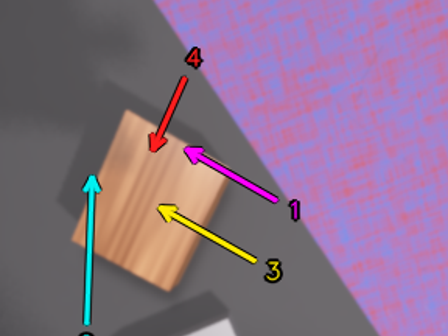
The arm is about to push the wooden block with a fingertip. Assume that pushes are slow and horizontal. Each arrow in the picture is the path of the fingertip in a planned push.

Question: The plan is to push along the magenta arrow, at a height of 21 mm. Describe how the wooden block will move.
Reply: It slides, and turns counterclockwise by about 30° (seen from above).
